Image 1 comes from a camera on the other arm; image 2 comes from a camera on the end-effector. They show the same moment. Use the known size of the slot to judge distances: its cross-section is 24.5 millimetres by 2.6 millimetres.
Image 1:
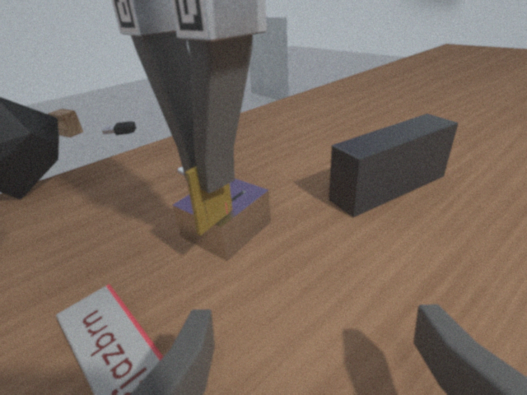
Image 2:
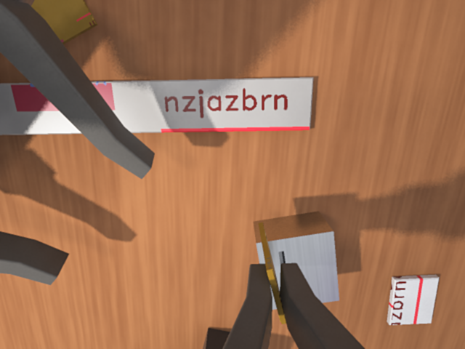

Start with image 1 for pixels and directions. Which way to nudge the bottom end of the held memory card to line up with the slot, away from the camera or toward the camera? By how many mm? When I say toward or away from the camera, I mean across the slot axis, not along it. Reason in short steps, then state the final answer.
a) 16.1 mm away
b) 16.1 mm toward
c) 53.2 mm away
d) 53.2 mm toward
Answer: Image 1: leading end at (215, 221), slot at (229, 201)
Image 2: leading end at (266, 245), slot at (284, 273)
Let g be the gap along the axis, d the offset away from image 1's camera, and s the offset to the right in image 1
s ≈ -8.6 mm
In image 1 it looks -8.5 mm out along the axis: 0.84 g + 0.55 d + 0.02 s = -8.5
In image 2 it looks -4.6 mm across the axis (right is positive): 0.68 d - 0.74 s = -4.6
Solving: g = 0.6 mm, d = -16.1 mm
Final answer: a
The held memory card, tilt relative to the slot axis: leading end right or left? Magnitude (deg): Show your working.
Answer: Leading end at (215, 221)
10 mm back along its center line: (213, 204)
If it were straight, that would be at (212, 204)
The difference has a component of 0.6 px right
At about 2.18 px/mm, that's 0.6 / 2.18 = 0.3 mm
Its rear end leans asin(0.3 / 10) = 2° that way, so its leading end points left
Final answer: left, 2°
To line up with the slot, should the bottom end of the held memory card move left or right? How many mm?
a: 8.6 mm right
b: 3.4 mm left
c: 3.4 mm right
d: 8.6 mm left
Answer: a
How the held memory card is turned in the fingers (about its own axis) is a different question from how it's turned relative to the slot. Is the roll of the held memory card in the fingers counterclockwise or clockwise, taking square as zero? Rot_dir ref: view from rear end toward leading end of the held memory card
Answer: counterclockwise
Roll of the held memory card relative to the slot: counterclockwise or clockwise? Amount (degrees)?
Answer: counterclockwise, 4°
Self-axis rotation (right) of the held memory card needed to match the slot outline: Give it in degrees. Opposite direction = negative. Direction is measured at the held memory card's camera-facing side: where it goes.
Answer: -4
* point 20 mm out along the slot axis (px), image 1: (224, 168)
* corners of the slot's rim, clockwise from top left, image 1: (211, 212), (242, 190), (246, 191), (215, 214)
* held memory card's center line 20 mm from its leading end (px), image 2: (272, 274)
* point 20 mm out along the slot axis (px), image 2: (293, 305)
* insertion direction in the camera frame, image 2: [0.01, -0.28, 0.96]
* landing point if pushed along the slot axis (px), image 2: (266, 244)
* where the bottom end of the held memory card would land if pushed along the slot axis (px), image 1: (216, 222)
